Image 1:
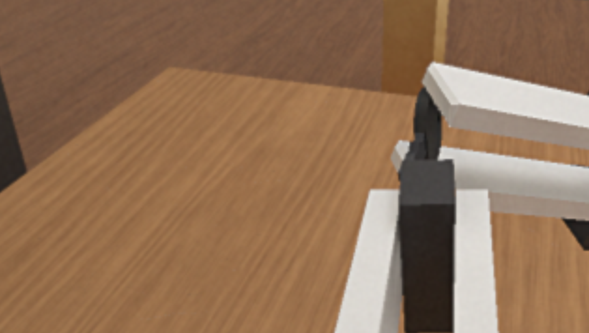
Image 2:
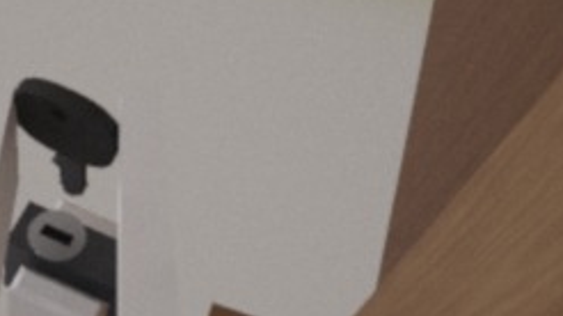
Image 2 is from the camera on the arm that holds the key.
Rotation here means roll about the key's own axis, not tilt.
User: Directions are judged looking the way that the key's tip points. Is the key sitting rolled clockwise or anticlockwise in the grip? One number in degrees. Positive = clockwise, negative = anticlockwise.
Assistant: +26

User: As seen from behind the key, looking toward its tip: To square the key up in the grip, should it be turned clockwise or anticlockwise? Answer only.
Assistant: anticlockwise
